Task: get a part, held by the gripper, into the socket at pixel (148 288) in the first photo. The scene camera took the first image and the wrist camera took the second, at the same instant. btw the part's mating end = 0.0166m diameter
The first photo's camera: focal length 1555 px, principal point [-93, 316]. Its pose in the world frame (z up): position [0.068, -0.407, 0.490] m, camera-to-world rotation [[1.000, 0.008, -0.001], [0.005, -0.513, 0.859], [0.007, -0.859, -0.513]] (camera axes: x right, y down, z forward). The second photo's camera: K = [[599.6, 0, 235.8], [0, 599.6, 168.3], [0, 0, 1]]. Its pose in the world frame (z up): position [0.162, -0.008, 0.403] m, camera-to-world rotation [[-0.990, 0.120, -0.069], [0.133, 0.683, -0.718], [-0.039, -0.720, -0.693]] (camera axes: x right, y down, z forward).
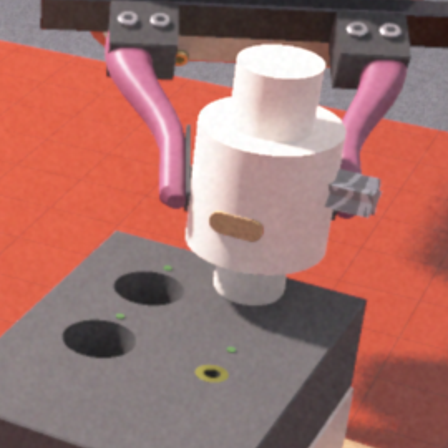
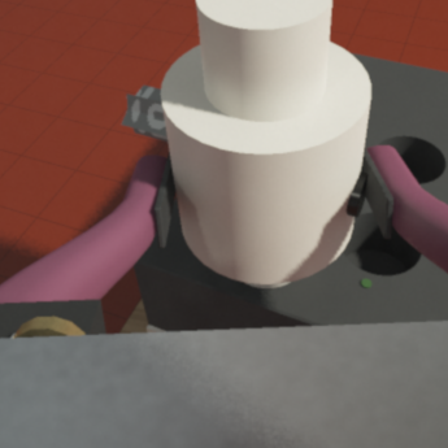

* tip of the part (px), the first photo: [248, 288]
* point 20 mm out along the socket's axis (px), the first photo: [156, 213]
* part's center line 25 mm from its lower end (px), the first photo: [261, 195]
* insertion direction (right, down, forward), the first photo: [-0.01, 0.86, 0.51]
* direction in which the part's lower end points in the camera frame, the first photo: [-0.01, 0.85, 0.52]
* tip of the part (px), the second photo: [267, 256]
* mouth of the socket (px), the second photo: [380, 242]
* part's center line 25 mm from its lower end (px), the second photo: [266, 167]
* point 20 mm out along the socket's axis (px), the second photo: [394, 173]
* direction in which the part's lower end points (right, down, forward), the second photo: [0.04, 0.73, 0.69]
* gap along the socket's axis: 0 mm
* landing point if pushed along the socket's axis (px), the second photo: [267, 257]
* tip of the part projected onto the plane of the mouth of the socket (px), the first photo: [248, 289]

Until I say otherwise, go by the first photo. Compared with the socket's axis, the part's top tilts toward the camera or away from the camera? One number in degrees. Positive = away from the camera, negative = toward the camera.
-0.5

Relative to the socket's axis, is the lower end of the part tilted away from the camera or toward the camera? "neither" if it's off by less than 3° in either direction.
neither
